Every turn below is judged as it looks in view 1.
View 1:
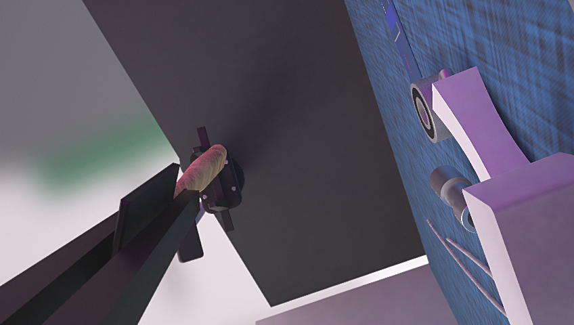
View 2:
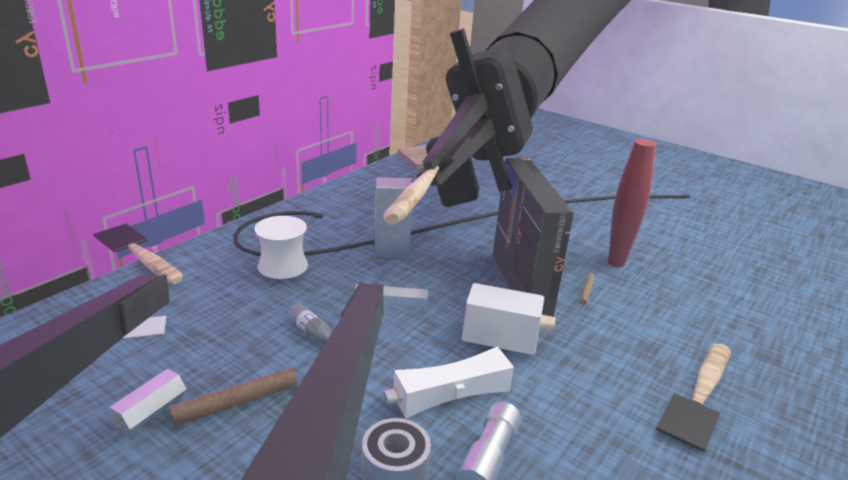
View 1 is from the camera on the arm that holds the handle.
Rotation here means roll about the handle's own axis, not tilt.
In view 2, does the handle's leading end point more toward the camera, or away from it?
Toward
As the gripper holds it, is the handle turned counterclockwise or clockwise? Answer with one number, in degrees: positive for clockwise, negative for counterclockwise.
14.5
